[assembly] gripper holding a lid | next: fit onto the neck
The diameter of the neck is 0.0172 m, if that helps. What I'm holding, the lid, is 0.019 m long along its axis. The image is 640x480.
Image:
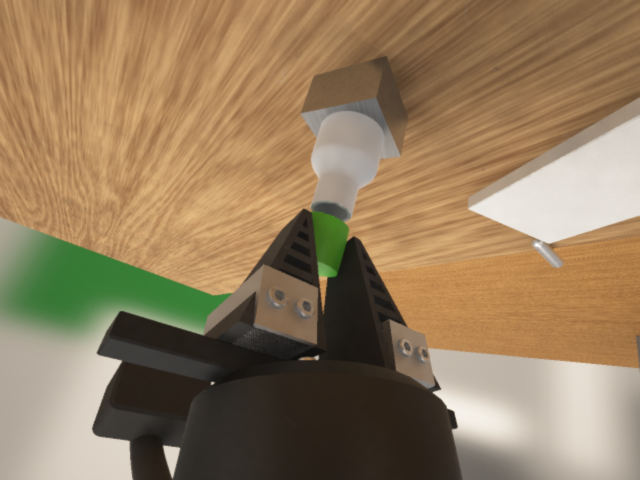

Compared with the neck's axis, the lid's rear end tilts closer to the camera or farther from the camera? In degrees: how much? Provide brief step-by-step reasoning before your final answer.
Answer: If it were straight, the lid would be seen about 65° from end-on
It's seen about 67° from end-on
Its rear end leans 67 - 65 = 2° farther from the camera, so its leading end points closer to the camera
Answer: 2° farther

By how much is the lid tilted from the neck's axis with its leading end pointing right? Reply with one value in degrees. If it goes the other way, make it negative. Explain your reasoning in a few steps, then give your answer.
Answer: Leading end at (324, 223)
10 mm back along its center line: (317, 246)
If it were straight, that would be at (318, 246)
The difference has a component of 0.8 px left
At about 2.54 px/mm, that's 0.8 / 2.54 = 0.3 mm
Its rear end leans asin(0.3 / 10) = 2° that way, so its leading end points right
Answer: 2
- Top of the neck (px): (330, 212)
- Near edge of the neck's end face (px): (333, 202)
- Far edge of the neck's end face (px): (328, 221)
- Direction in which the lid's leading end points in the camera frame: [0.28, -0.90, 0.34]

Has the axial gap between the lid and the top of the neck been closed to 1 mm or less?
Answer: No
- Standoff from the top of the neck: 4.8 mm
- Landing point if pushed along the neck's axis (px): (327, 213)
